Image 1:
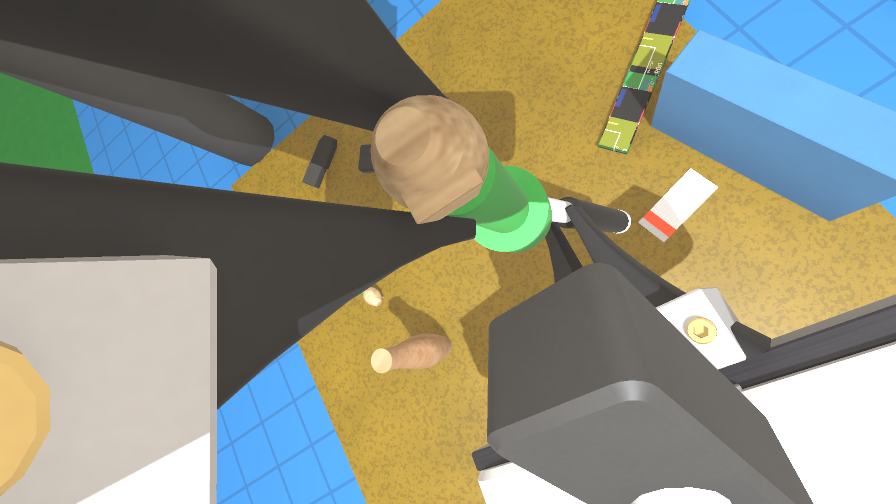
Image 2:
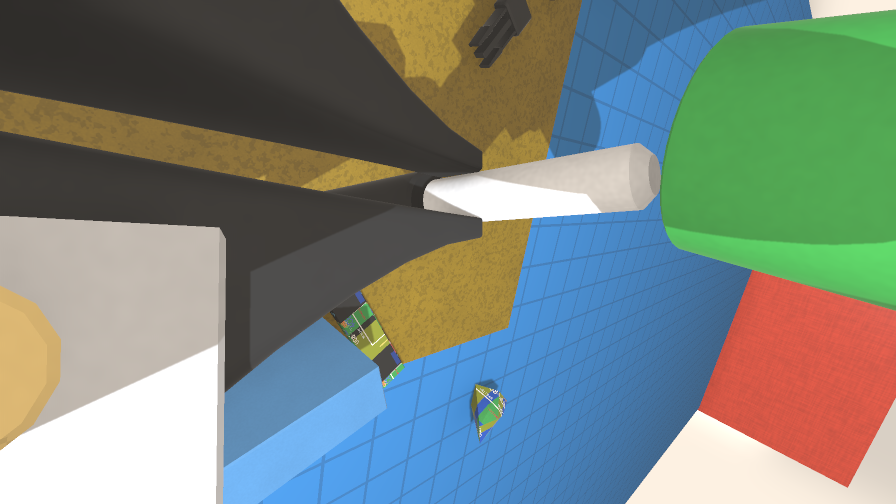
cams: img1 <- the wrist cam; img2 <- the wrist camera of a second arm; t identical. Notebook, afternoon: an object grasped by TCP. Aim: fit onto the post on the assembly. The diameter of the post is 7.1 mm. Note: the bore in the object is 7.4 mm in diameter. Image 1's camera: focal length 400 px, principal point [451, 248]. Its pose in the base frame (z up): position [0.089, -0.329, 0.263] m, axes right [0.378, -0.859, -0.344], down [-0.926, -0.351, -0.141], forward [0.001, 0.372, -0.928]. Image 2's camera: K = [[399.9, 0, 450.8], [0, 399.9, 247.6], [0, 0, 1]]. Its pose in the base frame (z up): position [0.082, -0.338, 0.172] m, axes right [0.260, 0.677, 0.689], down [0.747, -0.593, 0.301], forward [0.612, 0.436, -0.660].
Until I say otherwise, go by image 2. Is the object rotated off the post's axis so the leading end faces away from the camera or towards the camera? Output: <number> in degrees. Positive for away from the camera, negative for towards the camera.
+13

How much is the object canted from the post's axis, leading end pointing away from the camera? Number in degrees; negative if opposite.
+13

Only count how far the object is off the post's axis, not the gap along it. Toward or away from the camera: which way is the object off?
Toward the camera

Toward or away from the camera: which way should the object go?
Away from the camera

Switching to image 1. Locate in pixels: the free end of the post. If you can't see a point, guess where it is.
[522, 204]

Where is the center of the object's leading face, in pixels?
[514, 216]

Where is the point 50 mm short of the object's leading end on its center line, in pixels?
[465, 181]

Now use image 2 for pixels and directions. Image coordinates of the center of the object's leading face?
[716, 147]

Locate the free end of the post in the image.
[654, 174]

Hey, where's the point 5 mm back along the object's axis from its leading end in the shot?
[786, 154]

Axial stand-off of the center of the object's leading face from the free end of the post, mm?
6.0 mm

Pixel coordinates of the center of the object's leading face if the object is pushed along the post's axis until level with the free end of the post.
[644, 159]

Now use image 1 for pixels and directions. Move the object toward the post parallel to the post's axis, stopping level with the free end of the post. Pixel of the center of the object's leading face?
[525, 217]

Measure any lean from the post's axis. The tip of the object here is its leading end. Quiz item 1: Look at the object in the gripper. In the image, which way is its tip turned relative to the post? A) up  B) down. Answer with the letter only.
B

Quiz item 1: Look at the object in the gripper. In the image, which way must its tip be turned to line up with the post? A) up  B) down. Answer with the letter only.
A
